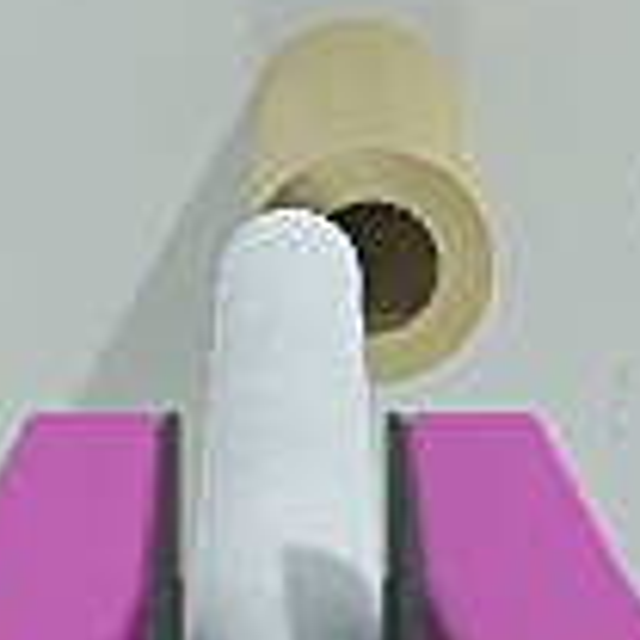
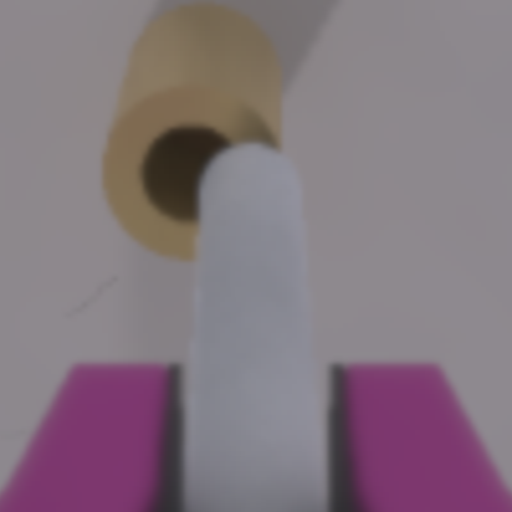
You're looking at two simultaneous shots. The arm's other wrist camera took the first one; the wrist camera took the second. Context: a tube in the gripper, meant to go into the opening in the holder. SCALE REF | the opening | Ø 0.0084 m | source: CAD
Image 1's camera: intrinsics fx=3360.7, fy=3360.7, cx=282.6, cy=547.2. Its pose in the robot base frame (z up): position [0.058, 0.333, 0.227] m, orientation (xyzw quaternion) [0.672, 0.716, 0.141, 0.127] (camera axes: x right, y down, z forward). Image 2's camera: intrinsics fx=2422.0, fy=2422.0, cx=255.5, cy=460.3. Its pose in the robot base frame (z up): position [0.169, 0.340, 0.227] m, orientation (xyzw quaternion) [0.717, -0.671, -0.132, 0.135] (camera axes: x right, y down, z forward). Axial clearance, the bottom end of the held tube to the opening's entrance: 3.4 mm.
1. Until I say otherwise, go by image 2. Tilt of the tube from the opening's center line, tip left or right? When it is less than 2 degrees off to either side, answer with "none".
none
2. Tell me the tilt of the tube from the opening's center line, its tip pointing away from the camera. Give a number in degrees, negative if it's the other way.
-2
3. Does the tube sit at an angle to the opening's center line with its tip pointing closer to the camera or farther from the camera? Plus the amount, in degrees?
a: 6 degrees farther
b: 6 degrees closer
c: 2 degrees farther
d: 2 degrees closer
d
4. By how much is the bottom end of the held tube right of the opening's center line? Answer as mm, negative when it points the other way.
4.9
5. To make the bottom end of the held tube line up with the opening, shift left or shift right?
Left
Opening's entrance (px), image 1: [370, 268]
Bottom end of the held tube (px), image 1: [290, 276]
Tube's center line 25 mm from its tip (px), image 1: [288, 399]
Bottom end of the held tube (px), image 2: [250, 192]
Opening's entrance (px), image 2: [192, 174]
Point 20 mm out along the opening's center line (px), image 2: [183, 244]
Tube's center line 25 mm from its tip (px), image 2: [252, 301]
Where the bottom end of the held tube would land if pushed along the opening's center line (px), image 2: [251, 181]
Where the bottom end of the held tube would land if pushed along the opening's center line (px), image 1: [289, 259]
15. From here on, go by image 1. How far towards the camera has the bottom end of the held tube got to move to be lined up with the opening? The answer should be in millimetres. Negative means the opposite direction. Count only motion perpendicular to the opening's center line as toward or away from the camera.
-0.9
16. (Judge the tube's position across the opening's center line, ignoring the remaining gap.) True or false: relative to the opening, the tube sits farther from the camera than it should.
False
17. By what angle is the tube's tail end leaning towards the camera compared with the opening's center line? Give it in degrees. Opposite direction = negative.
3
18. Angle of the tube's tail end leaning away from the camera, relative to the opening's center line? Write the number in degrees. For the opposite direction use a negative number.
-3
